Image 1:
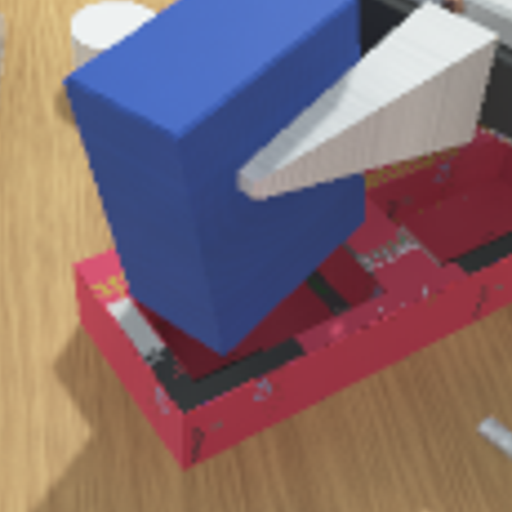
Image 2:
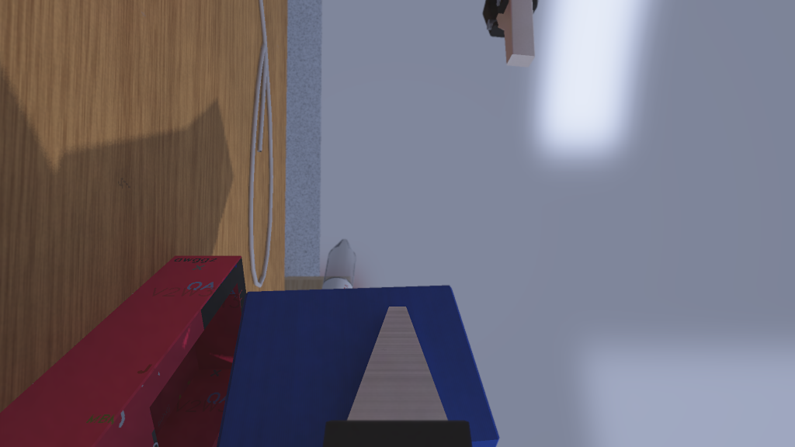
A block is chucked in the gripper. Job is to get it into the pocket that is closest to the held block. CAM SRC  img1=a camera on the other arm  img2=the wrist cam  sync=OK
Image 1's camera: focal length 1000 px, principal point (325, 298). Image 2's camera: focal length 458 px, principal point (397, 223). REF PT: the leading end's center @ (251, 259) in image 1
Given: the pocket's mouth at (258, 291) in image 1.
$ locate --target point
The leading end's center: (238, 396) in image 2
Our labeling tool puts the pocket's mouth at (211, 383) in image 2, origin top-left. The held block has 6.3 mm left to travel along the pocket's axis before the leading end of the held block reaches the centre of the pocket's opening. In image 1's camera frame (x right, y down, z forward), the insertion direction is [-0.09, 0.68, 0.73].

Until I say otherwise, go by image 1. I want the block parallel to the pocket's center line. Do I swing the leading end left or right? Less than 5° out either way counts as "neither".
Left
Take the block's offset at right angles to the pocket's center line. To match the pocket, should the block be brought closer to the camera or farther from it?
Closer
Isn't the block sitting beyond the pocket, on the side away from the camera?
Yes
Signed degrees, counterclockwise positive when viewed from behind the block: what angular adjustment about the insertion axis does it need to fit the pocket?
-16
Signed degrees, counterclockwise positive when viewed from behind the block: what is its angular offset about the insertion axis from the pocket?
+16
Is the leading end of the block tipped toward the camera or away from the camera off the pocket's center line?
Away
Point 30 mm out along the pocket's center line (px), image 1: (265, 189)
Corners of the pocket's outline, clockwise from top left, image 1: (125, 290), (312, 213), (388, 292), (195, 383)
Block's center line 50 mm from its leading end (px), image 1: (220, 75)
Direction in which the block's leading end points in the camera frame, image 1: [0.05, 0.64, 0.77]
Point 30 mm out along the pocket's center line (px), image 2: (331, 383)
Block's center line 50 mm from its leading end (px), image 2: (432, 384)
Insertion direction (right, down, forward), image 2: [-1.00, 0.00, 0.00]
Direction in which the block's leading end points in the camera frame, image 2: [-0.99, 0.01, -0.15]
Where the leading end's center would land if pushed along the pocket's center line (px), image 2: (213, 396)
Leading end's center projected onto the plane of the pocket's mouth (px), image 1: (250, 279)
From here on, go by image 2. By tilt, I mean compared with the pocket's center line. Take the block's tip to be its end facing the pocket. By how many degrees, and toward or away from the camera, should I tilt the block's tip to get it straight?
8 degrees, away from the camera.
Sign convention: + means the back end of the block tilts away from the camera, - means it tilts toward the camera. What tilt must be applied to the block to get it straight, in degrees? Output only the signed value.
-8
